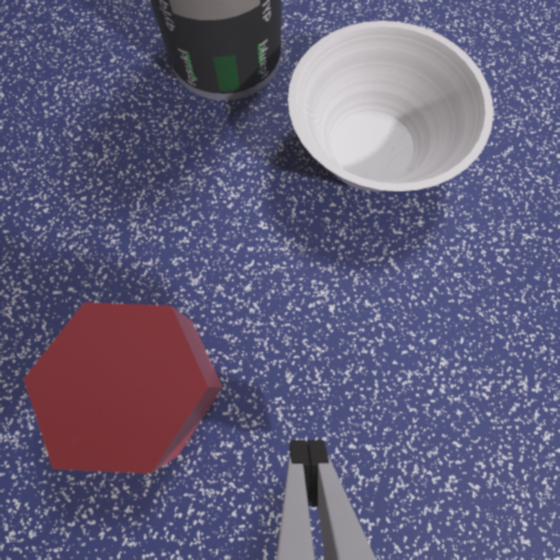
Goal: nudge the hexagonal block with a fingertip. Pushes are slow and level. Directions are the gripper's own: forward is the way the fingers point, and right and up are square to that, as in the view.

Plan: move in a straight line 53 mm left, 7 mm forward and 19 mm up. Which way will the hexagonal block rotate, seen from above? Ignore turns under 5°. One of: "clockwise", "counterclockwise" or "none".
none
